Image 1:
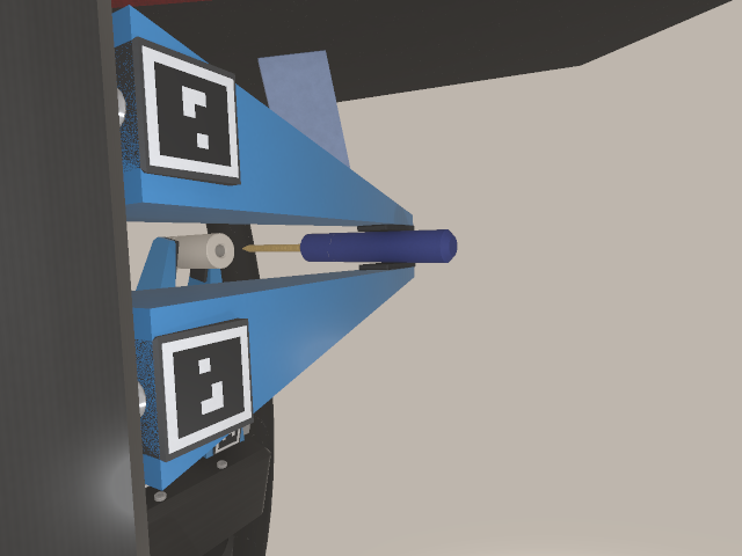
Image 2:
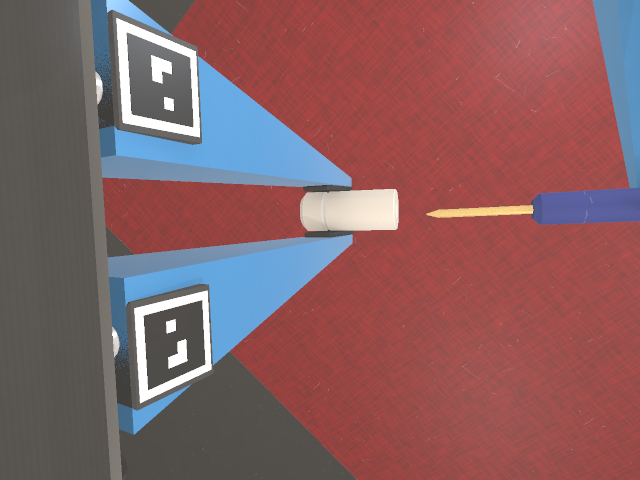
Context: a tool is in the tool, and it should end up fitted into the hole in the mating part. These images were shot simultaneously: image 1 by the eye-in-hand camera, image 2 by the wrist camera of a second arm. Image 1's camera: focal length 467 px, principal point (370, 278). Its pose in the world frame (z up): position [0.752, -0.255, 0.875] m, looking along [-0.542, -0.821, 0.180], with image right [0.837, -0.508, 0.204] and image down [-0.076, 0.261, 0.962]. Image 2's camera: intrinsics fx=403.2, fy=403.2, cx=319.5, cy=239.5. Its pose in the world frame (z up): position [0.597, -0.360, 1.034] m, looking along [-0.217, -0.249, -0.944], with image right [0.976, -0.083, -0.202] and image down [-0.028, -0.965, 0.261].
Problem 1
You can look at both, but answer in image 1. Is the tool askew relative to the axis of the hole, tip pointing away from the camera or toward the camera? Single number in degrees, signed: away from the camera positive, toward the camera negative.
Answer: 1

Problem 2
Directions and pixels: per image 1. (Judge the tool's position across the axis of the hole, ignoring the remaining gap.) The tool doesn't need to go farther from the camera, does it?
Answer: No, it doesn't.

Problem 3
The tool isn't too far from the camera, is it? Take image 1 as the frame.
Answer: Yes, it is.

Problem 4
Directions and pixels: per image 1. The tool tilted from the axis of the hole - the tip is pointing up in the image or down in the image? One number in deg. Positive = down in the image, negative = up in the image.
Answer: -1

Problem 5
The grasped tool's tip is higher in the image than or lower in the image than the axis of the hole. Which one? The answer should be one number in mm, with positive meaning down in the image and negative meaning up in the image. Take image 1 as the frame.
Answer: -0.6

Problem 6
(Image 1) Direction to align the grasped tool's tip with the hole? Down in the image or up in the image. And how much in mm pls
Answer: Down, 0.6 mm
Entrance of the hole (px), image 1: (221, 250)
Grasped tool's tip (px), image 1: (242, 248)
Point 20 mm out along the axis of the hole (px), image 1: (255, 249)
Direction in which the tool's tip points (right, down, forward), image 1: [-0.84, -0.03, 0.54]
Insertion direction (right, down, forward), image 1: [-0.85, 0.00, 0.53]
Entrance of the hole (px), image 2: (396, 209)
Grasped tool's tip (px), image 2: (426, 214)
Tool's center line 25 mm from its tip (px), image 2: (502, 210)
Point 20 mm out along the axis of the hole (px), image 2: (454, 207)
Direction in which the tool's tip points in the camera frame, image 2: [-0.95, 0.03, 0.32]
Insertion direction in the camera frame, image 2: [-0.96, 0.01, 0.29]
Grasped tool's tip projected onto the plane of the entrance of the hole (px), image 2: (396, 215)
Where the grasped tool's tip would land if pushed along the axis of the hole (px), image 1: (225, 249)

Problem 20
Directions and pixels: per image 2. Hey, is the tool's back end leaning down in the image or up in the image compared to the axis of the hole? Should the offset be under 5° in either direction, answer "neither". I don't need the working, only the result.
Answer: neither
